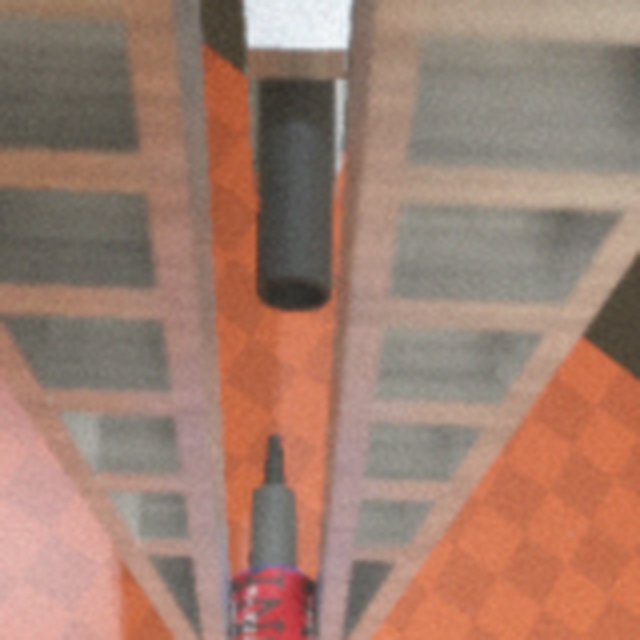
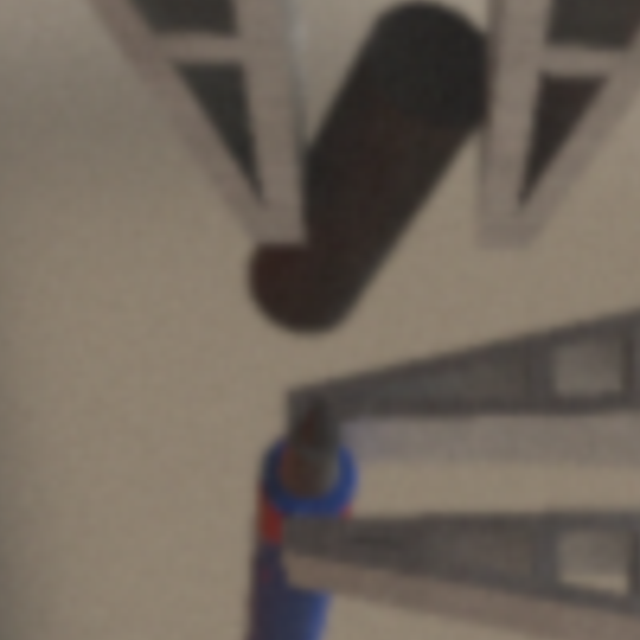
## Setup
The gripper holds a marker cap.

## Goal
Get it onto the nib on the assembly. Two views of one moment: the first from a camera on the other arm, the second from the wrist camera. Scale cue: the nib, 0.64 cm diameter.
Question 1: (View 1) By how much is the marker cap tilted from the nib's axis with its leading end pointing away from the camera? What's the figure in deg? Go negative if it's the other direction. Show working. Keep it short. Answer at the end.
Leading end at (294, 296)
20 mm back along its center line: (296, 139)
If it were straight, that would be at (295, 160)
The difference has a component of 24.8 px closer to the camera
At about 5.95 px/mm, that's 24.8 / 5.95 = 4.2 mm
Its tail end leans asin(4.2 / 20) = 12° that way, so its leading end points farther from the camera
Answer: 12
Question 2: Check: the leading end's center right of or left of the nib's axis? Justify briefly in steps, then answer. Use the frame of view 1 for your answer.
Leading end at (294, 296), nib at (274, 438)
Gap along the axis ≈ 21.9 mm
Pushed straight on, it lands at (292, 451)
Its miss has a component of 18.2 px right
Scale that way ≈ 7.75 px/mm
Offset = 18.2 / 7.75 = 2.3 mm
Answer: Right
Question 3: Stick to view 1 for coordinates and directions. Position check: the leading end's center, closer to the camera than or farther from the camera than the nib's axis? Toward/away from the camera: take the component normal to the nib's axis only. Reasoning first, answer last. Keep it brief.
View 1: leading end at (294, 296), nib at (274, 438)
View 2: leading end at (300, 284), nib at (319, 405)
Let g be the gap along the axis, d the offset away from view 1's camera, and s the offset to the right in view 1
s ≈ 2.3 mm
In view 1 it looks 17.4 mm out along the axis: 0.86 g - 0.5 d = 17.4
In view 2 it looks -3.3 mm across the axis (right is positive): -0.99 d - 0.13 s = -3.3
Solving: g = 22.0 mm, d = 3.0 mm
Answer: Farther
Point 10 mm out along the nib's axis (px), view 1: (275, 365)
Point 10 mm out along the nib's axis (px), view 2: (325, 364)
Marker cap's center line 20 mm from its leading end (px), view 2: (366, 175)
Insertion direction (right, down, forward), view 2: [-0.16, 0.26, 0.95]
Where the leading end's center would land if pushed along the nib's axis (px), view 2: (289, 382)
